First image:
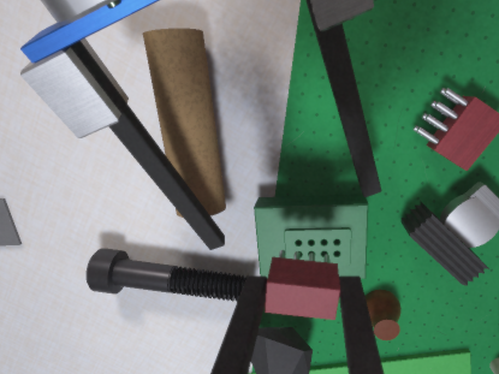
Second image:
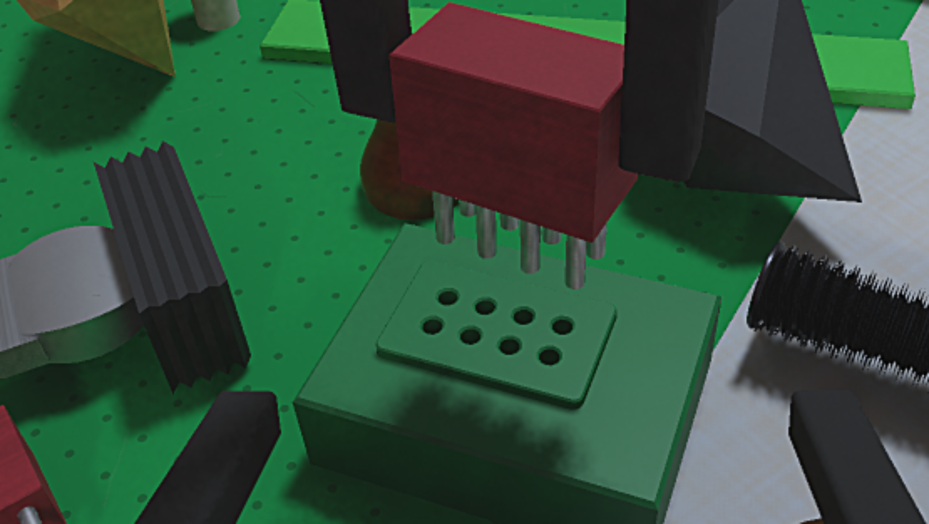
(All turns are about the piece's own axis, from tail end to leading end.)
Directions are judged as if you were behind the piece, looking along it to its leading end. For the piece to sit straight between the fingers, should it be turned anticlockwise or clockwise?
Anticlockwise
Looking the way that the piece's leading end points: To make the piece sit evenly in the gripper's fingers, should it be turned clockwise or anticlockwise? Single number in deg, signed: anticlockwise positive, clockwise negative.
7
